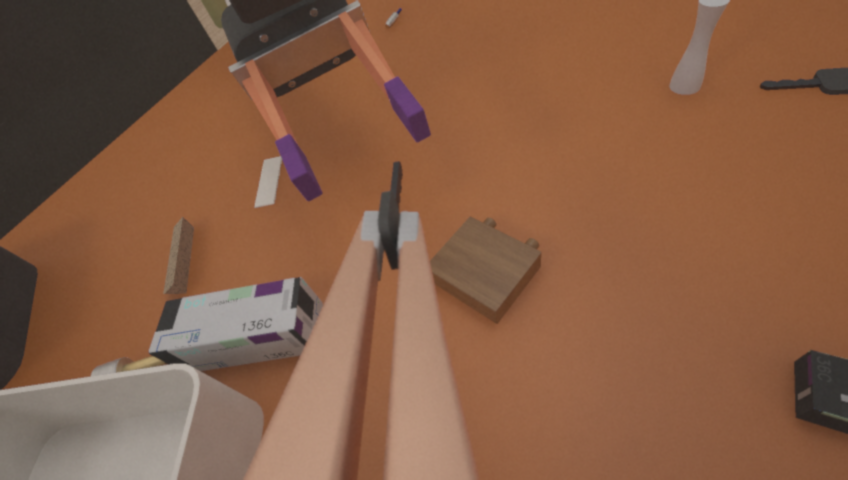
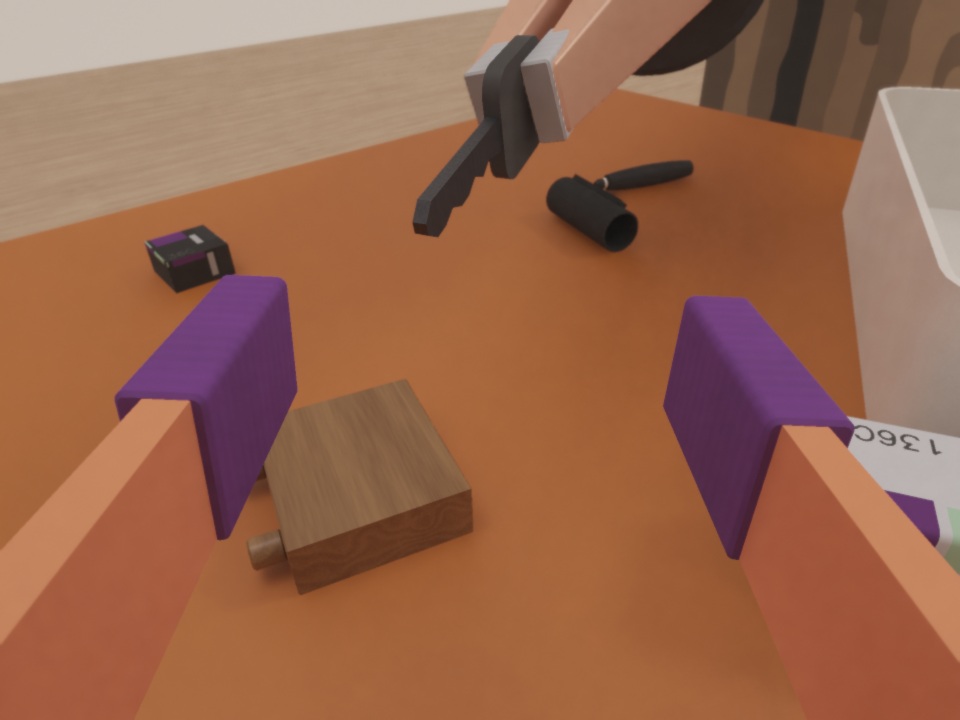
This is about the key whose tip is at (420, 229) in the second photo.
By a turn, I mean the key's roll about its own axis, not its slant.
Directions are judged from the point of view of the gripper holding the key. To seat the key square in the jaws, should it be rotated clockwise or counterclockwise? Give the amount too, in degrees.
12 degrees clockwise
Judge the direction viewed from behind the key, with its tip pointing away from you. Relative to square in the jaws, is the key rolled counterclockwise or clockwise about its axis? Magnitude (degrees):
12 degrees counterclockwise
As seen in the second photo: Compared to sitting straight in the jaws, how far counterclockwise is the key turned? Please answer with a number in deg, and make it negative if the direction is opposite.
-12
